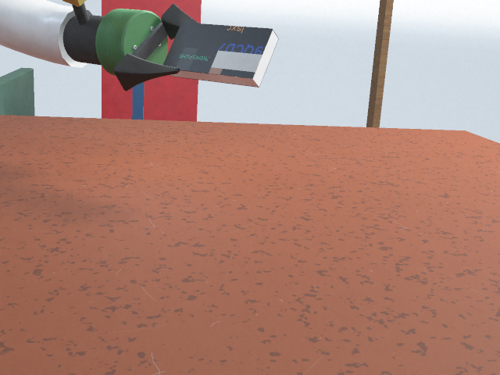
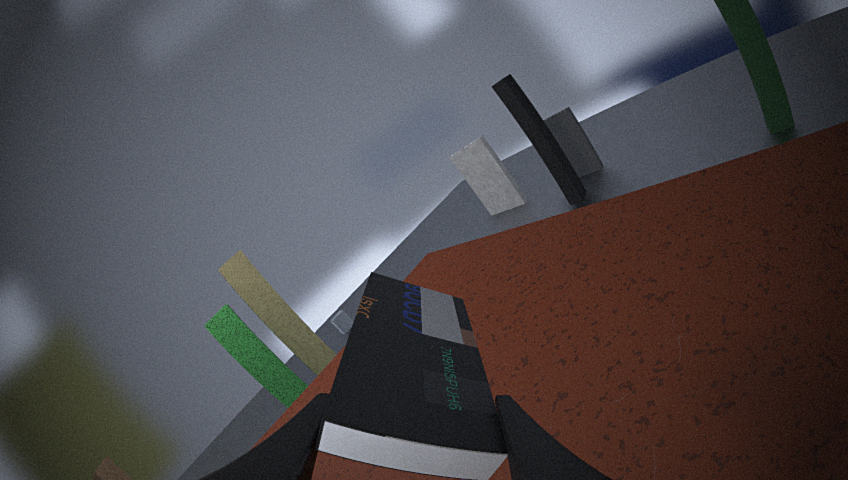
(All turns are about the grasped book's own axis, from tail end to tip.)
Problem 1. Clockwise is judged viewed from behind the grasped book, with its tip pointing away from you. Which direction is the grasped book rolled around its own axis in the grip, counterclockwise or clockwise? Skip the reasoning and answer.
clockwise

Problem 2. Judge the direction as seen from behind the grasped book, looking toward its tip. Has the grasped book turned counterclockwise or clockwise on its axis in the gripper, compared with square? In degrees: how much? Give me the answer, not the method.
clockwise, 19 degrees

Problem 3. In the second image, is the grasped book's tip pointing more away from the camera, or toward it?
away

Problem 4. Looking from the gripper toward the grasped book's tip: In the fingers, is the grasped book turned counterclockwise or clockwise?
clockwise
